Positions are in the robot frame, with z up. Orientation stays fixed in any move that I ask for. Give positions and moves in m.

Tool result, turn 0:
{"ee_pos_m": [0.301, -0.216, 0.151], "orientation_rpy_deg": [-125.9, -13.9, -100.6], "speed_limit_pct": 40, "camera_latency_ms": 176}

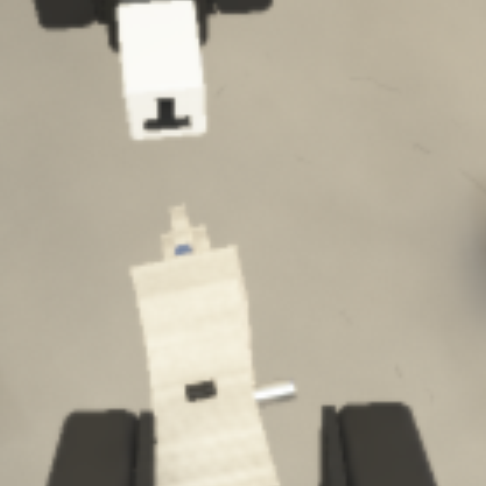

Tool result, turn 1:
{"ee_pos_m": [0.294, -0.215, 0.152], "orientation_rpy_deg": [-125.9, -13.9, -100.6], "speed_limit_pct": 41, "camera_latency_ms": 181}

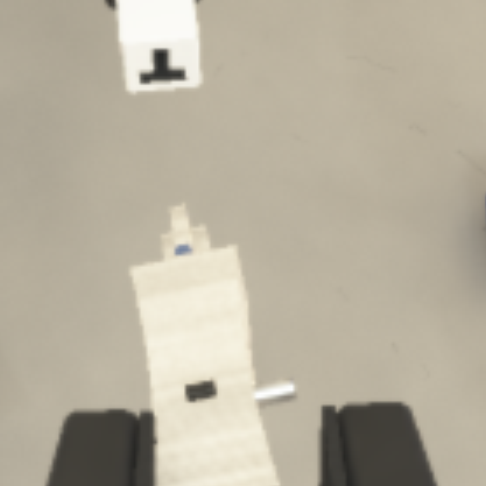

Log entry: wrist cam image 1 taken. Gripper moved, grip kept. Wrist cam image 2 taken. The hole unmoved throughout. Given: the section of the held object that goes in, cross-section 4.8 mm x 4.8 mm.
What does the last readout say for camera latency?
181 ms
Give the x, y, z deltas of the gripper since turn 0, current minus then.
[-0.007, 0.001, 0.001]
